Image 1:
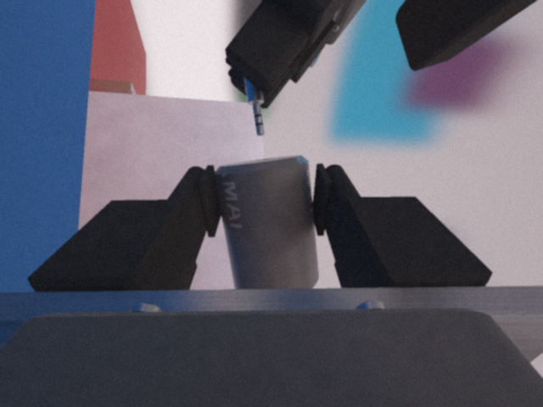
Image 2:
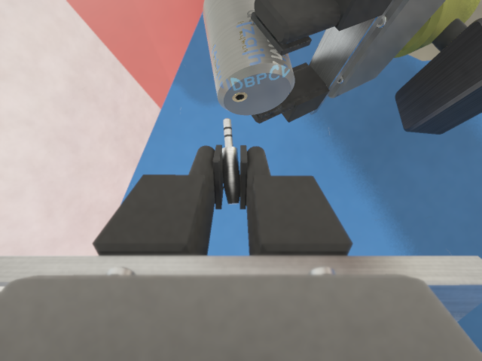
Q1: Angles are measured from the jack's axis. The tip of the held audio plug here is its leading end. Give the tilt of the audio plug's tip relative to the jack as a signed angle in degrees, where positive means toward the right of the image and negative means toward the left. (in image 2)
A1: +5°

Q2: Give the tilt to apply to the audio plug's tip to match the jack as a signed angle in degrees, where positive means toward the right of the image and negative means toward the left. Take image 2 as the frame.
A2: -5°

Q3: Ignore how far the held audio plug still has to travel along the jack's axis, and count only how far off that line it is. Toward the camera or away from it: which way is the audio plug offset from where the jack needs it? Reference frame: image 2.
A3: Toward

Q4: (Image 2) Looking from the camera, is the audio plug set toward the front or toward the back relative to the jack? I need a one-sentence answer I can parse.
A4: It is set toward the front.

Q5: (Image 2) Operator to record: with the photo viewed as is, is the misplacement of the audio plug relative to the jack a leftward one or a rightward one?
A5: Leftward

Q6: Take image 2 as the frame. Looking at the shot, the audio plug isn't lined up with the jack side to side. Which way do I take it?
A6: Right

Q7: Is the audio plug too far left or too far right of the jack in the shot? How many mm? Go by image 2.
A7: Left, 7.5 mm
